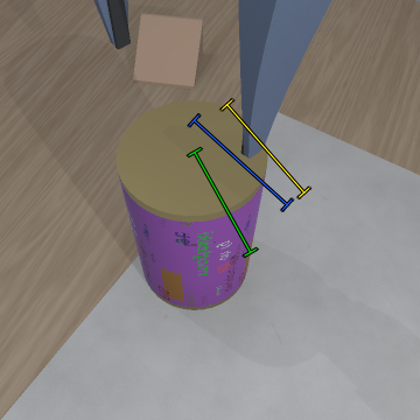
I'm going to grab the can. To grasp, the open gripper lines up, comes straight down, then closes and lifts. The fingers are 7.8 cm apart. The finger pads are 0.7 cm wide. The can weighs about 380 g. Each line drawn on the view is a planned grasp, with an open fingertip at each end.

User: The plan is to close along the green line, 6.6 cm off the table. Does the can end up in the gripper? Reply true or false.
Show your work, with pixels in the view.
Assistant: Open fingertips: (194, 152) and (250, 252)
Way in: clear.
The fingers overlap it by 4.4 cm from their tips.
Width at the pads: 6.8 cm
Once gripped, the pads press on it about 20° from head-on.
Weight: about 380 g
Center of mass: (193, 217), 1.6 cm horizontally from the middle of where it's gripped
The pads can hold that.
Answer: true
